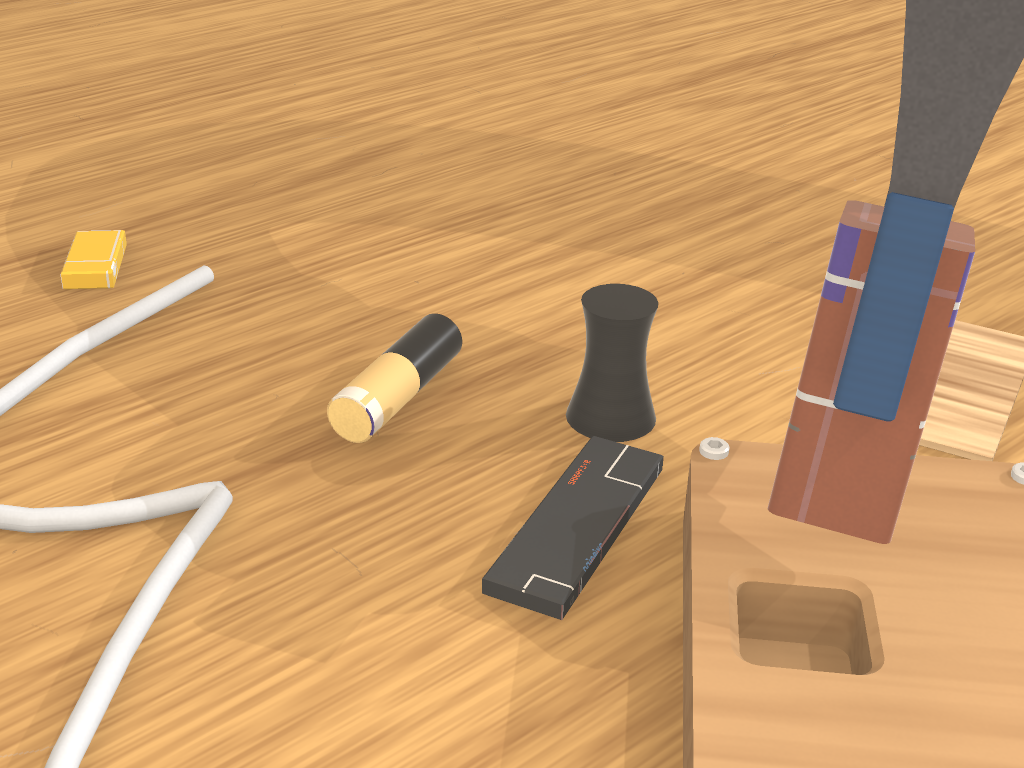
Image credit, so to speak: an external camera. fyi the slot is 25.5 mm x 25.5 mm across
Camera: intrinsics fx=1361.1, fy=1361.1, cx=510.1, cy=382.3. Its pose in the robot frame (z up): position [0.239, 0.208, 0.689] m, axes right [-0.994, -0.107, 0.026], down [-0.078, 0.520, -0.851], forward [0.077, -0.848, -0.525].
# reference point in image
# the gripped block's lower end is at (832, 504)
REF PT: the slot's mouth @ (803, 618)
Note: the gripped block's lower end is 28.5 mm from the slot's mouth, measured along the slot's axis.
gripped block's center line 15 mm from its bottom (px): (852, 432)
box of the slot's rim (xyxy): [737, 572, 876, 669]
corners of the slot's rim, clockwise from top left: (737, 572), (861, 583), (876, 669), (741, 656)
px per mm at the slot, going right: 5.2
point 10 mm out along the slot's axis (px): (810, 579)
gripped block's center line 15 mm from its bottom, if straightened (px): (845, 438)
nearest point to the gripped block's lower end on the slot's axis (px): (824, 504)
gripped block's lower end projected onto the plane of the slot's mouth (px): (811, 619)

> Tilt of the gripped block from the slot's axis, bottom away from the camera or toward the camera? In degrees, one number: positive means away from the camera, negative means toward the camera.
-12

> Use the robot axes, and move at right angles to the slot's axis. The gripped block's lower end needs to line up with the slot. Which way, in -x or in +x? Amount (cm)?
+x, 0.2 cm

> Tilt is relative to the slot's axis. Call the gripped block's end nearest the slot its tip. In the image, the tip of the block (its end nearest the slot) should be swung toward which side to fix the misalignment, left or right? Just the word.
right

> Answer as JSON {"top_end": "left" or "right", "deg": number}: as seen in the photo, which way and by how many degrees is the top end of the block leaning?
{"top_end": "right", "deg": 4}

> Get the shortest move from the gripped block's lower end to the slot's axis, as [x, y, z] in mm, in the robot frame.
[1.5, -0.1, 0.0]

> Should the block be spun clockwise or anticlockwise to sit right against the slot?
anticlockwise

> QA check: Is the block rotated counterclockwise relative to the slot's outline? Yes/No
No

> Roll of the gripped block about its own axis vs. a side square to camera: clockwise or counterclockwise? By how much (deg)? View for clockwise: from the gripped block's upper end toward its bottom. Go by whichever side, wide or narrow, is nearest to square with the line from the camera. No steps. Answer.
counterclockwise, 1 degree

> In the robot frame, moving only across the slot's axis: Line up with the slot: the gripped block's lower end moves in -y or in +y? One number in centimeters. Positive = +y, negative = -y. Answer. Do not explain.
0.0

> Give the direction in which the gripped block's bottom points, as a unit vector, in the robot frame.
[0.11, 0.19, -0.98]
